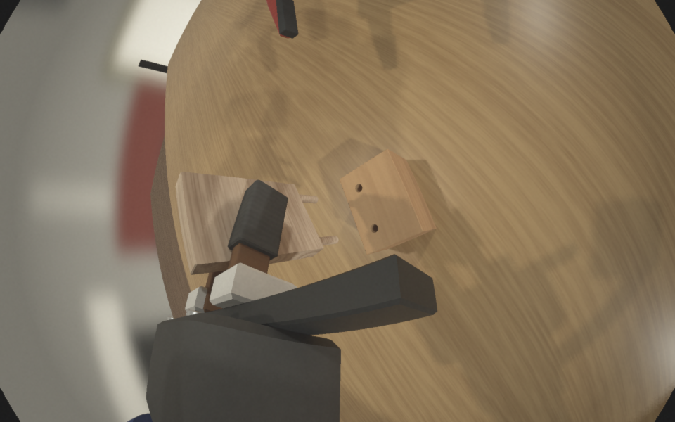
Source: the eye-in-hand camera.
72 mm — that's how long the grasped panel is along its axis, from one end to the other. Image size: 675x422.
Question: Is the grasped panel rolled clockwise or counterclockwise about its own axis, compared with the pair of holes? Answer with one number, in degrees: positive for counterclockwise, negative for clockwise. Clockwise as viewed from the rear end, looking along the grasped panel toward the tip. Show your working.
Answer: Across its tip, its midline runs from (314,196) to (337,242)
Matched to the pair of holes, that would run from (317,194) to (334,245)
So it's rolled about 10° counterclockwise
=> 10

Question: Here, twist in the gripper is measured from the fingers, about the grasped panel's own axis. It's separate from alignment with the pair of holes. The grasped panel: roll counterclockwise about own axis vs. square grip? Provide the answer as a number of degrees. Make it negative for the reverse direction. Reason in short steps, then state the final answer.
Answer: Across its tip, its midline runs from (314,196) to (337,242)
Square in the fingers, that would run from (317,194) to (334,245)
So it's rolled about 10° counterclockwise
=> 10

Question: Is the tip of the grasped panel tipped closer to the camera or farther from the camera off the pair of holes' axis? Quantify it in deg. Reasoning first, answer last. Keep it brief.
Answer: If it were straight, the grasped panel would be seen about 40° from end-on
It's seen about 41° from end-on
Its rear end leans 41 - 40 = 1° farther from the camera, so its tip points closer to the camera
=> Closer, 1 degree

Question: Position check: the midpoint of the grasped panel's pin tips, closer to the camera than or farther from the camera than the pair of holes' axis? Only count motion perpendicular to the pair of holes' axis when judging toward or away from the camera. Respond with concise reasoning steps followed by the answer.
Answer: Tip at (325,218), pair of holes at (366,207)
Gap along the axis ≈ 19.9 mm
Pushed straight in, it lands at (347,218)
Its miss has a component of 18.6 px farther from the camera
Scale that way ≈ 1.48 px/mm
Offset = 18.6 / 1.48 = 12.6 mm
=> Farther
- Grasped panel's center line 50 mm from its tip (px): (238,219)
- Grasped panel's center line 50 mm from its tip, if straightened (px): (239,219)
